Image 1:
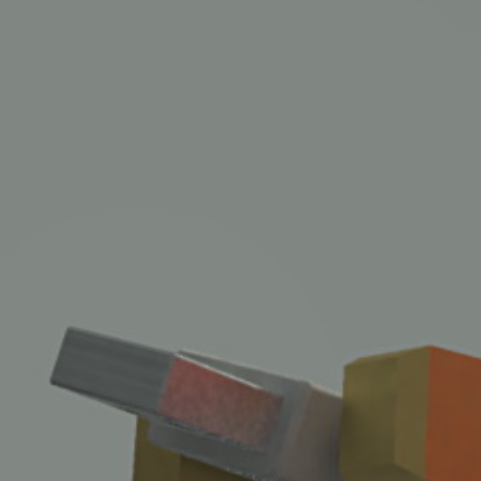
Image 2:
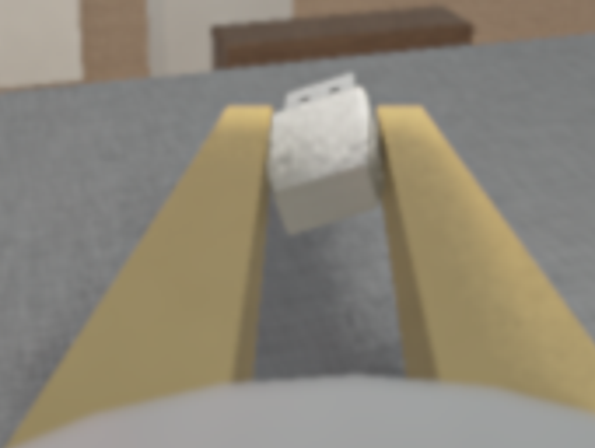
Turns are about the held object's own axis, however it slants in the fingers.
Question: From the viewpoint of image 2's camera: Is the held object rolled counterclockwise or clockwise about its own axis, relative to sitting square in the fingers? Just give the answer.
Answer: Counterclockwise
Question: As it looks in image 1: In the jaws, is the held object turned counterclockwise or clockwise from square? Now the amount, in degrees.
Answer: 19 degrees clockwise
